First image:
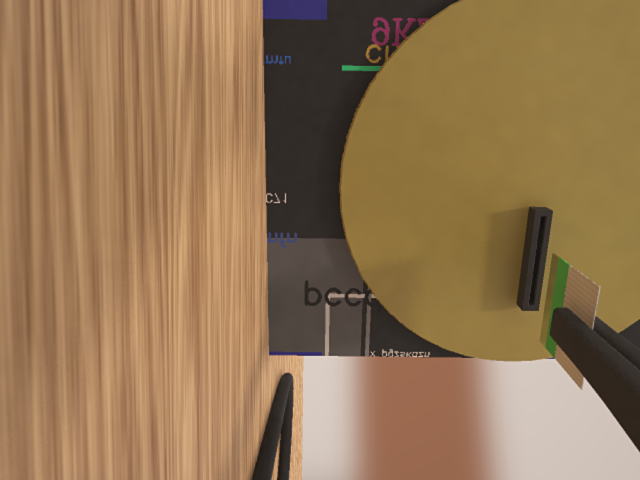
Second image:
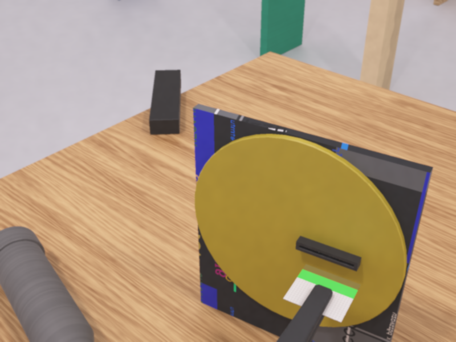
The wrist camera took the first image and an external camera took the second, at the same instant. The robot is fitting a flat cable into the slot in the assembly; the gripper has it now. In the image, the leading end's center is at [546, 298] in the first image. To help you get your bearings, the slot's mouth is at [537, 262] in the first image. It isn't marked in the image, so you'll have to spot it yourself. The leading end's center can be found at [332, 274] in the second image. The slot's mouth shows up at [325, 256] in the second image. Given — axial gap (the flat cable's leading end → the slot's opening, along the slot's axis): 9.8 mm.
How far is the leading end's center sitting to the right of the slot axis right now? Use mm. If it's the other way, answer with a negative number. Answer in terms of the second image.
+7.1
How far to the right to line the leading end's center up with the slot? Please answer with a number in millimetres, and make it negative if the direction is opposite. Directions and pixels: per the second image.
-7.1
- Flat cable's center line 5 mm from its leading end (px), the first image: [554, 305]
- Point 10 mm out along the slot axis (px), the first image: [551, 274]
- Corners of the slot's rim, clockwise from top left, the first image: [541, 216], [545, 216], [533, 305], [528, 305]
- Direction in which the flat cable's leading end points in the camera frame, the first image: [0.00, -0.28, 0.96]
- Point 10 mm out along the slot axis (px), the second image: [317, 268]
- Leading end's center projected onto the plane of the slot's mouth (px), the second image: [340, 261]
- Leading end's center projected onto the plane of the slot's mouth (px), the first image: [533, 285]
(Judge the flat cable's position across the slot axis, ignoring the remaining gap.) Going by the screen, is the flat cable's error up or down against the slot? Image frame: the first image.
The error is down on the screen.
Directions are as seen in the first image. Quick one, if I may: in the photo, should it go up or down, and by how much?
Up, 7.3 mm
